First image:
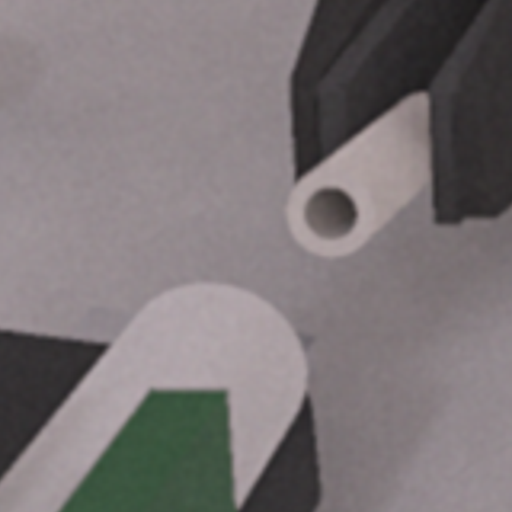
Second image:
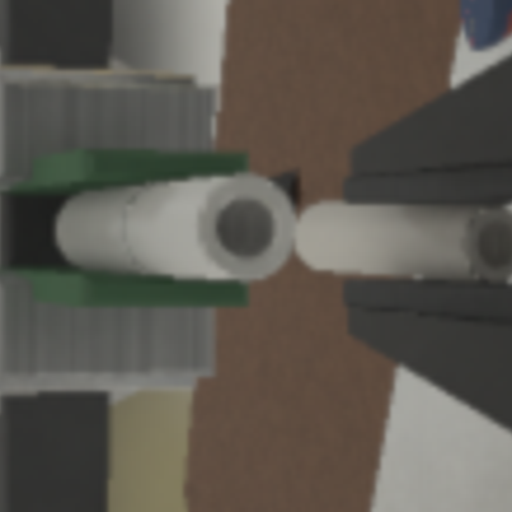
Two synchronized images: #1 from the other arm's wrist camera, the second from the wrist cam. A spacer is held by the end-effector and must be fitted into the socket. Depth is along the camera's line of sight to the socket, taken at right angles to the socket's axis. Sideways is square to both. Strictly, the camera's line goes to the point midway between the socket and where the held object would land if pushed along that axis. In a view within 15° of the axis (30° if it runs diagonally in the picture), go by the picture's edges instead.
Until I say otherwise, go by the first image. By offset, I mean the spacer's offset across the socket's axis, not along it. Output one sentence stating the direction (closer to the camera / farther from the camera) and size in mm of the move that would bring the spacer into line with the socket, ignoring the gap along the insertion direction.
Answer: Move it 1 mm farther from the camera.
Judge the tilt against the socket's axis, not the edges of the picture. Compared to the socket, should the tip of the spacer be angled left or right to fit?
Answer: Right.
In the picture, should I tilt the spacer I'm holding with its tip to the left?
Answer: No
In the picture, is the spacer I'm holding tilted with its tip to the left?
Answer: Yes
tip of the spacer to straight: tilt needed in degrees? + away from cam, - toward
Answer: +6°
